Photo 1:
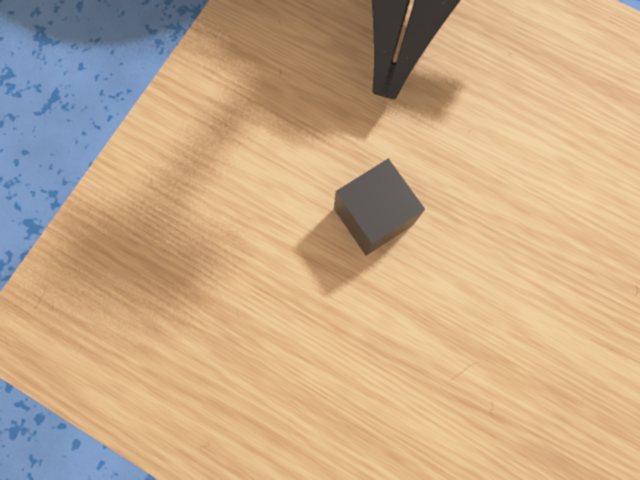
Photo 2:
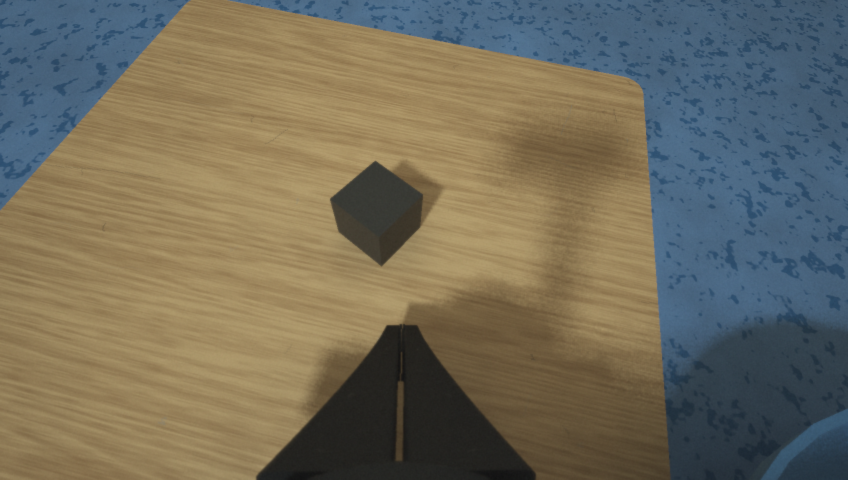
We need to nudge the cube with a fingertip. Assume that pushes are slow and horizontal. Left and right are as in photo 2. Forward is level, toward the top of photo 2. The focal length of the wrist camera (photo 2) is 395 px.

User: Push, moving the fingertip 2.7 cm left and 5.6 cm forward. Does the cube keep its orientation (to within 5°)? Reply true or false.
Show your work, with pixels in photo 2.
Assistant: The push goes from (401, 338) to (349, 221).
In photo 2, it goes mostly up.
The center of mass is at (378, 214).
The push's line passes left of the center of mass.
Pushing up, left of the center of mass, turns it clockwise.
Answer: false
